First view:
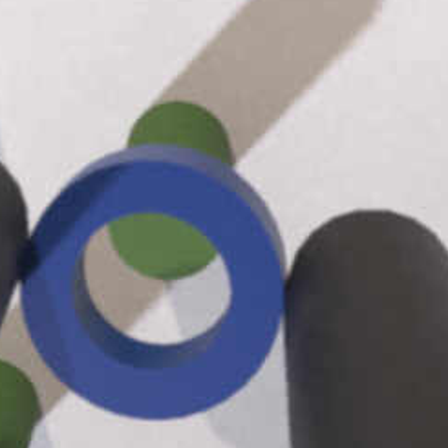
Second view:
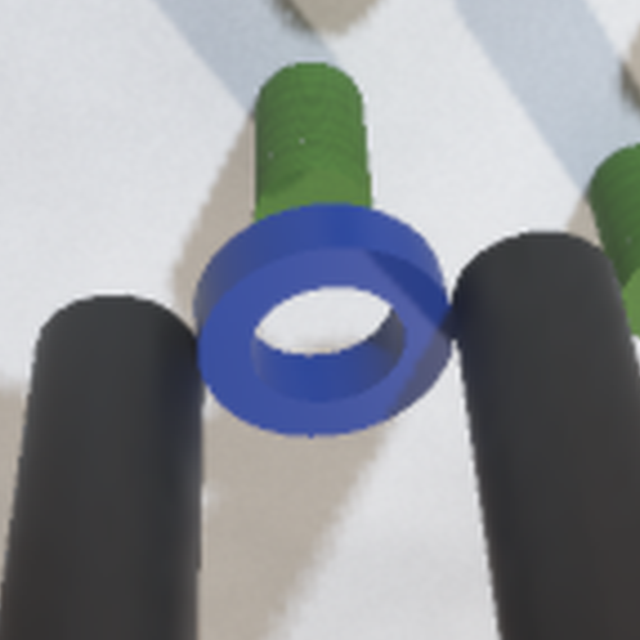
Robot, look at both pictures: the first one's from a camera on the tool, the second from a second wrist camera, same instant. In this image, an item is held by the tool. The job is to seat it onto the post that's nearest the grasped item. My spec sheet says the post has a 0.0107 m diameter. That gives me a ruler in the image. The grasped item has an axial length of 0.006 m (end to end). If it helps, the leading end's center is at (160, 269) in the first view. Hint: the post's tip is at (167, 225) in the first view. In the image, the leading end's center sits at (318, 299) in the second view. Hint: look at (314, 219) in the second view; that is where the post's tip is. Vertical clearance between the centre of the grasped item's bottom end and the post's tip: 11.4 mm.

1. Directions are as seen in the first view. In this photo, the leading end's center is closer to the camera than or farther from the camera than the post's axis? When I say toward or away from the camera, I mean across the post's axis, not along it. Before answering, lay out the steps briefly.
The first view: leading end at (160, 269), post at (167, 225)
The second view: leading end at (318, 299), post at (314, 219)
Let g be the gap along the axis, d the offset away from the first view's camera, and s the offset to the right in the first view
s ≈ 0.0 mm
In the first view it looks 3.6 mm out along the axis: 0.38 g + 0.92 d = 3.6
In the second view it looks 6.9 mm out along the axis: 0.55 g - 0.83 d + 0.11 s = 6.9
Solving: g = 11.4 mm, d = -0.8 mm
=> closer
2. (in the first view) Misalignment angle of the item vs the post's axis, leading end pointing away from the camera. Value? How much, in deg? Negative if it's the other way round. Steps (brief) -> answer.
If it were straight, the item would be seen about 24° from end-on
It's seen about 18° from end-on
Its rear end leans 24 - 18 = 6° closer to the camera, so its leading end points farther from the camera
=> 6
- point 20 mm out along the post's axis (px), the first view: (152, 323)
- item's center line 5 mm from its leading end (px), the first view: (151, 287)
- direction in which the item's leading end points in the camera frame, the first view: [0.11, -0.09, 0.99]
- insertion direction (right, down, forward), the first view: [0.04, -0.21, 0.98]
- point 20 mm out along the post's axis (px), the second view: (319, 353)
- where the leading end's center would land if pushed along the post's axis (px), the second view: (315, 226)
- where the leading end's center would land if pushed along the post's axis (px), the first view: (167, 217)
